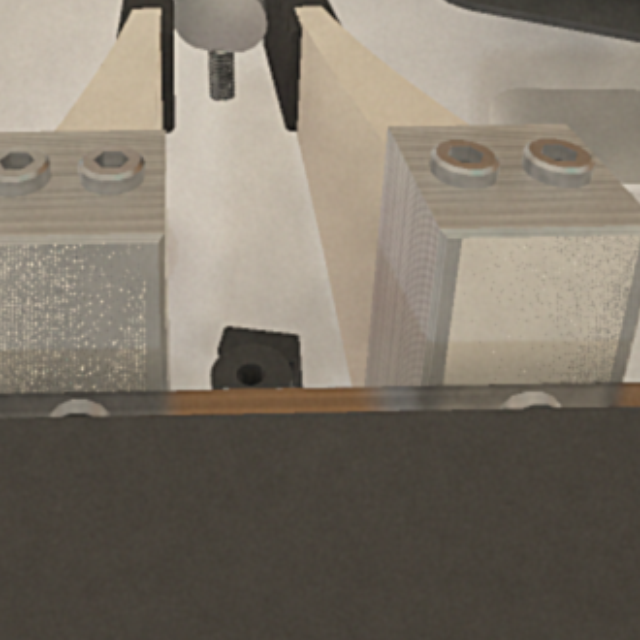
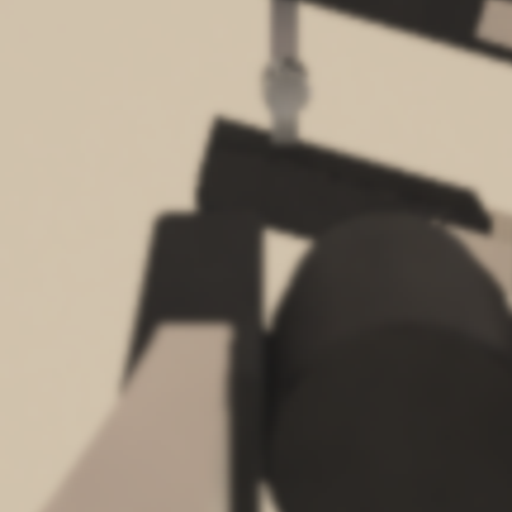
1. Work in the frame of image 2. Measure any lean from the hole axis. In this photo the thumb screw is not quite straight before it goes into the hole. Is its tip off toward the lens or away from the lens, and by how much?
Toward the lens, 3.7°
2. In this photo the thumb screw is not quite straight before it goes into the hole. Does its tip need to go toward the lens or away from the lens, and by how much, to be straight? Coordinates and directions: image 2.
Away from the lens, 3.7°
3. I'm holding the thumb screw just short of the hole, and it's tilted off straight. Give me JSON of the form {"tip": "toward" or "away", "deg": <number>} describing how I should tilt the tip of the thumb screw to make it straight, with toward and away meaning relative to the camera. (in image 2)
{"tip": "away", "deg": 3.7}
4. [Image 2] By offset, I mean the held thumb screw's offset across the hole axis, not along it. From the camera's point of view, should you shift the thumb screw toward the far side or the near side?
The far side
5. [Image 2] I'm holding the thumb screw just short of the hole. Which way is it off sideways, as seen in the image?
Left.
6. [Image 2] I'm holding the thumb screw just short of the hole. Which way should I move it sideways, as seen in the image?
Right.
